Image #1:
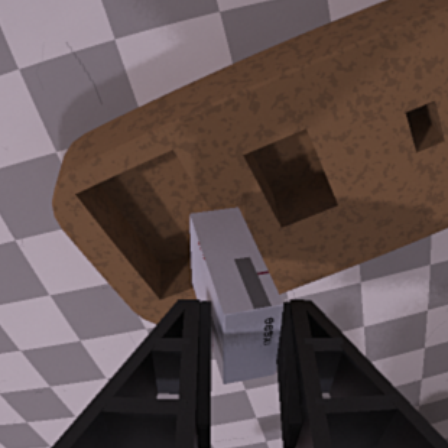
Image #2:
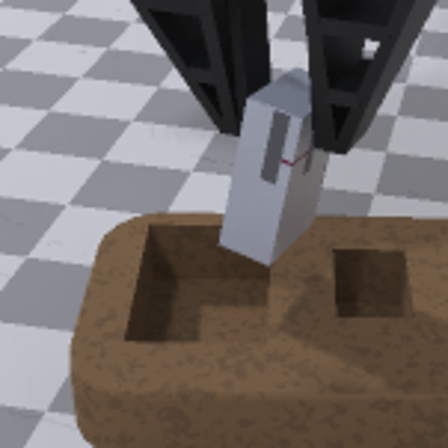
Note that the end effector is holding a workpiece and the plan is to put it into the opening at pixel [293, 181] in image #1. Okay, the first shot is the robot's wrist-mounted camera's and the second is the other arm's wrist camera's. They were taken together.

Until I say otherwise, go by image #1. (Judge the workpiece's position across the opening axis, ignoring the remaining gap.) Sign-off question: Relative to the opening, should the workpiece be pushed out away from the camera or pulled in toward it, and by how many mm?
In toward the camera, 4.6 mm
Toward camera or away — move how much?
4.6 mm toward the camera.
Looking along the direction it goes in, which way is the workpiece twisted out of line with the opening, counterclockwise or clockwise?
It's twisted 26° clockwise out of line.
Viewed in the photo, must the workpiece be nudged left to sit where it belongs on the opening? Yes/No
No
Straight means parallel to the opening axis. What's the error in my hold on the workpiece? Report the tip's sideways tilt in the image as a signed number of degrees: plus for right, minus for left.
-10°
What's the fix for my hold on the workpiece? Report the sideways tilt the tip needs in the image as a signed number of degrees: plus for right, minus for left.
10°
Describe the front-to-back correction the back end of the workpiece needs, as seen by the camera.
Leaning away from the camera
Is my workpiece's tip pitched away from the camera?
Yes.
